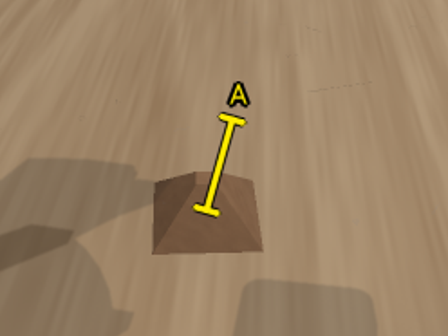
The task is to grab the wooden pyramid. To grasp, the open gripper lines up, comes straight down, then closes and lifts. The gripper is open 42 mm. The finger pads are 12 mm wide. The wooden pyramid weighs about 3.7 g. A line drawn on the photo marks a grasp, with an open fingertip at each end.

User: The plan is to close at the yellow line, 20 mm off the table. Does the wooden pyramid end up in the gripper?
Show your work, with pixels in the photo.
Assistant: Open fingertips: (206, 210) and (232, 119)
Way in: clear.
Between the pads: nothing. They close 6 mm short of it.
Answer: No
